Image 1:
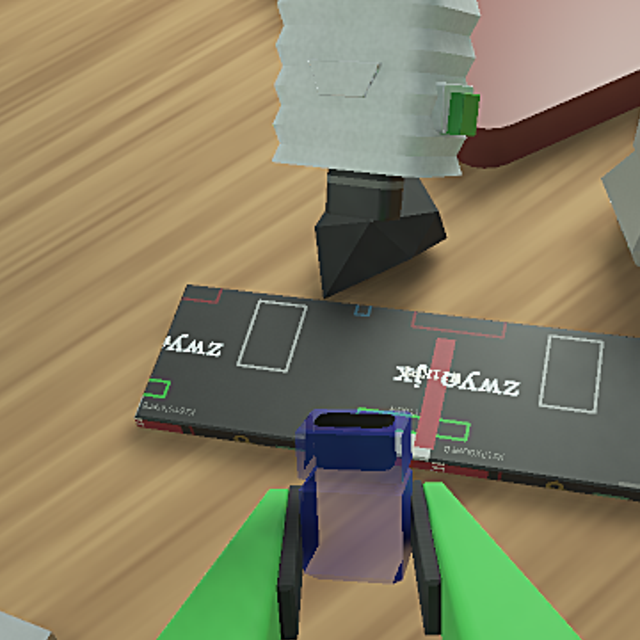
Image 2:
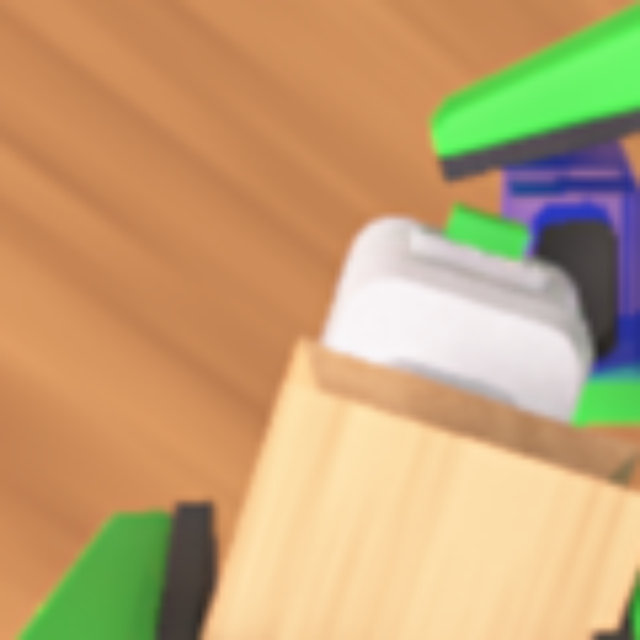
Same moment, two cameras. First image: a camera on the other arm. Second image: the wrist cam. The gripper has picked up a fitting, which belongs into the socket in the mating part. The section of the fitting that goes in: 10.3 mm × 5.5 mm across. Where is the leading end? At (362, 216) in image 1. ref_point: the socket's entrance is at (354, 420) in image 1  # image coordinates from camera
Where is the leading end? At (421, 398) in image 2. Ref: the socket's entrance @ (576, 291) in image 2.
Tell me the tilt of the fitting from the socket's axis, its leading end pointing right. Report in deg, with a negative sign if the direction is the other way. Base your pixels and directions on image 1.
-6
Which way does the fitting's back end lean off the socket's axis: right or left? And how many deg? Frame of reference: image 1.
6° right
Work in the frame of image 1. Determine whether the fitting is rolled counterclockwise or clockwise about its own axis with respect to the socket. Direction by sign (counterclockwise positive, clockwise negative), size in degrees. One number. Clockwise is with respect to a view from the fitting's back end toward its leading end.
-20
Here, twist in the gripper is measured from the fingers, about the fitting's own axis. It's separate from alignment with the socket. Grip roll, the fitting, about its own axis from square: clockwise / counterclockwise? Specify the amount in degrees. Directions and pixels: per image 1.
20° clockwise
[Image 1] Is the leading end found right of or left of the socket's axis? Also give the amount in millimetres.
2.0 mm right
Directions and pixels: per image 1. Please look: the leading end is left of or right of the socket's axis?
Right
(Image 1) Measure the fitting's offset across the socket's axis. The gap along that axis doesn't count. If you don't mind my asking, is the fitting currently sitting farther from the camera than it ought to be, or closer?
farther
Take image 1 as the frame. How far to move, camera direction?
11.9 mm toward the camera.
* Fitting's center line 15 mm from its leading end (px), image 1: (371, 97)
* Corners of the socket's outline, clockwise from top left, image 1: (320, 412), (397, 414), (390, 428), (310, 426)
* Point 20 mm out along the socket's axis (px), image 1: (349, 273)
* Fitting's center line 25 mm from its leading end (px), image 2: (416, 474)
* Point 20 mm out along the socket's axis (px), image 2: (594, 362)
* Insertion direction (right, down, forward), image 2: [0.06, -0.36, 0.93]
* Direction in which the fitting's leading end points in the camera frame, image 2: [0.08, -0.26, 0.96]
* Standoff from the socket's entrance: 25.8 mm
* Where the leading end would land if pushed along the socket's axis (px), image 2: (418, 303)
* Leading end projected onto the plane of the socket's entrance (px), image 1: (367, 394)
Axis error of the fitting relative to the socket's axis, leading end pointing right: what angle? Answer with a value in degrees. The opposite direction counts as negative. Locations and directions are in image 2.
1
